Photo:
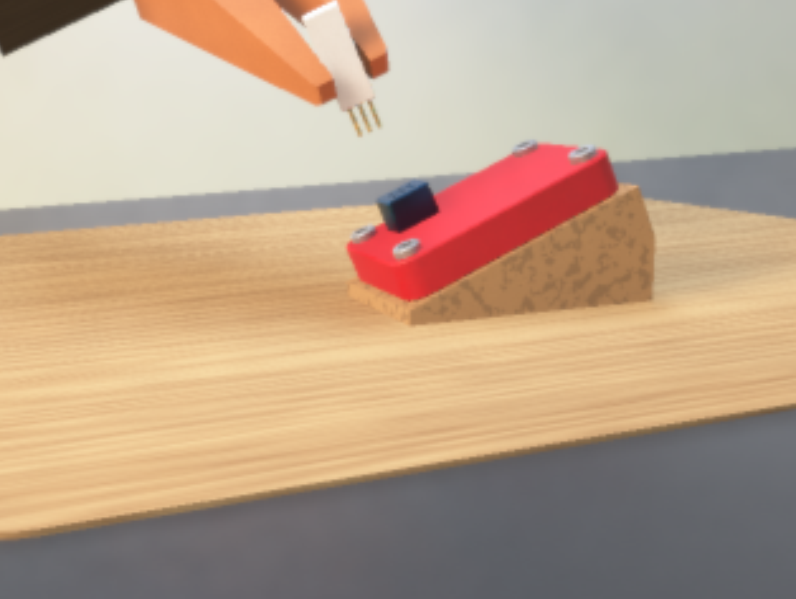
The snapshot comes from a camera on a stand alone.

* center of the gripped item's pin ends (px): (370, 130)
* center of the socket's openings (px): (401, 190)
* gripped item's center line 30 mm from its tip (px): (319, 10)
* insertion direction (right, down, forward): [0.40, 0.83, 0.39]
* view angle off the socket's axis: 77°
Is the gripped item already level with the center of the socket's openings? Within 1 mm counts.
no
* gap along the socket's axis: 15.7 mm
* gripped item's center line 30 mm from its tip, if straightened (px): (320, 9)
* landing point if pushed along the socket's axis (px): (394, 190)
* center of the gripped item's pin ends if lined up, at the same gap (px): (376, 130)
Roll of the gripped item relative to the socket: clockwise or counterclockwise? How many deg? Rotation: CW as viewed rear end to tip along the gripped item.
Hard to tell from this view: somewhere between 58° clockwise and 12° clockwise. I'd look again from closer, or from another side.
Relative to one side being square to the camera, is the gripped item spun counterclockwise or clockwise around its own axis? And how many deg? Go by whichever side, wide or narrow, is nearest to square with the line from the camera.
Hard to tell from this view: probably between 35° clockwise and 12° counterclockwise. I'd look again from closer, or from another side.
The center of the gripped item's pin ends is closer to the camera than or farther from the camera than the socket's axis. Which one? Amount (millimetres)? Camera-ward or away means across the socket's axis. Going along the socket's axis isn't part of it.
Unclear from this view: somewhere between 1.0 mm farther and 12.0 mm farther. I'd look again from closer, or from another side.
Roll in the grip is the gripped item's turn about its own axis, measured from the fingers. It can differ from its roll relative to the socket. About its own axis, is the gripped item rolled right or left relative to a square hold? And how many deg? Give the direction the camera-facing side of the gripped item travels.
Can't tell exactly from this view: somewhere between 40° left and 6° right. I'd look again from closer, or from another side.
